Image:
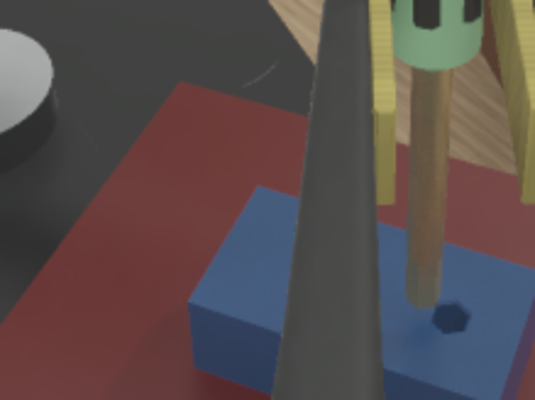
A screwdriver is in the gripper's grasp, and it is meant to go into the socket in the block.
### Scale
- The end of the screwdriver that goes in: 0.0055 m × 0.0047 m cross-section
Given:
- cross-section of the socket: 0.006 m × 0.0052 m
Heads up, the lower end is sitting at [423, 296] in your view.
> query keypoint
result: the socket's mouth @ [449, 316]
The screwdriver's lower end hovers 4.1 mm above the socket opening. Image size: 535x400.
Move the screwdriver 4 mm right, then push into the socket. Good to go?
Yes. It's already straight, so go ahead.

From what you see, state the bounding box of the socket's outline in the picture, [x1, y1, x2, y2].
[431, 302, 468, 331]

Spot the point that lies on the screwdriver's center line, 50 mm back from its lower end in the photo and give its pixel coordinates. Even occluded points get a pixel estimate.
[433, 40]

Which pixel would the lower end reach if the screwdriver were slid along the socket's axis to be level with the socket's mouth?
[422, 314]

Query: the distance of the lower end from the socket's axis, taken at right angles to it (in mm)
4 mm
